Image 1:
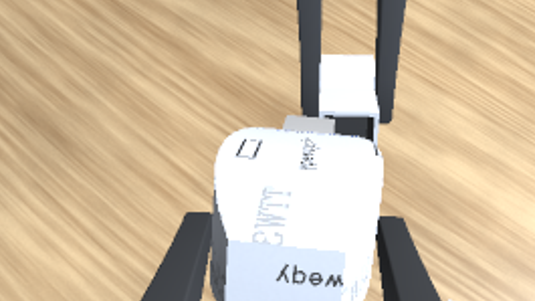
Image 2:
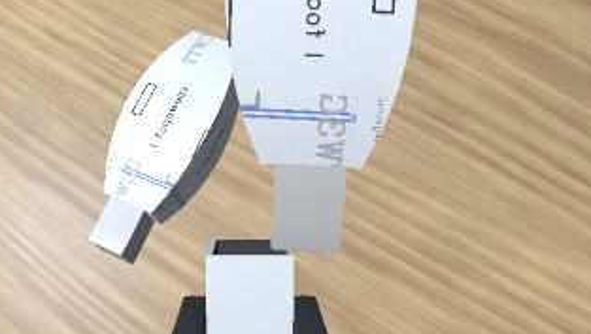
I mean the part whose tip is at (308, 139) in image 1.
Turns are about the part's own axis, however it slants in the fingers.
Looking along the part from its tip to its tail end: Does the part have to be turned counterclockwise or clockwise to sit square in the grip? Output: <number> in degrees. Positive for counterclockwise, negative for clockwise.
-3
